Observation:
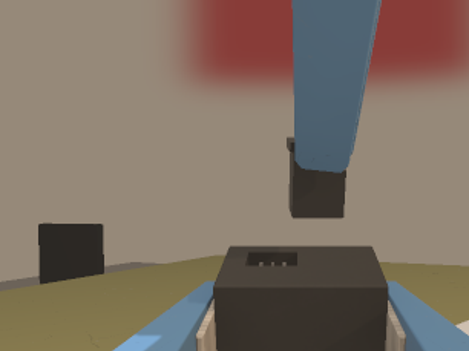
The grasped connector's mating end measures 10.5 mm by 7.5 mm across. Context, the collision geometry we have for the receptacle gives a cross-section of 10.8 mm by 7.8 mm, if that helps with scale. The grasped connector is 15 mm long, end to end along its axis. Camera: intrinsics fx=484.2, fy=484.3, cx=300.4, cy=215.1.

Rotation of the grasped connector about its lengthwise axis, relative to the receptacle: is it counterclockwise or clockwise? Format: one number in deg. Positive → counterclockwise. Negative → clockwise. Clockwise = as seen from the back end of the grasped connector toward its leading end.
+6.4
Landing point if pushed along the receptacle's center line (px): [314, 256]
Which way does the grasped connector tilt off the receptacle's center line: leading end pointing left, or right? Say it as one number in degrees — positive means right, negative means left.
-1.8
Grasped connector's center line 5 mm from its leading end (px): [316, 190]
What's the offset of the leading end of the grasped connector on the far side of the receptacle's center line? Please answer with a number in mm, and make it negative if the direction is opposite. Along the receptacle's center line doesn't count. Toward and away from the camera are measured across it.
+1.0
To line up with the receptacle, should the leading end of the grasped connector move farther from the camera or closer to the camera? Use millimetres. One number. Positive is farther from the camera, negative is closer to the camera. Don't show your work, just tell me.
-1.0
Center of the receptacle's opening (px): [272, 258]
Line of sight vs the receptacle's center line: 68.1°
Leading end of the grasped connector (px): [315, 213]
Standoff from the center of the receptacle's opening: 9.6 mm
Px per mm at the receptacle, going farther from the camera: 1.8
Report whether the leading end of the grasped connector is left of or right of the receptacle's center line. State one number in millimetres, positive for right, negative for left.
+9.1
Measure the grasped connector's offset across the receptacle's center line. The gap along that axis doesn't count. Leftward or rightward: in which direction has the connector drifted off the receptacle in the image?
Rightward
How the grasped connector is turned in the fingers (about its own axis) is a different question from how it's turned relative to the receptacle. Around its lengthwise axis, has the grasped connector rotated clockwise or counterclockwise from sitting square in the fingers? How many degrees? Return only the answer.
15.1° counterclockwise
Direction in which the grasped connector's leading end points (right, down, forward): [-0.03, 0.96, 0.27]
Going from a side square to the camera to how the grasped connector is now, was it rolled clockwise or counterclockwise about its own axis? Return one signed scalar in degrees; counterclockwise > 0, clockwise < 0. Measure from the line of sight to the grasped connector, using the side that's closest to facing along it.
+8.7
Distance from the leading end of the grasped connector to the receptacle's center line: 9.2 mm
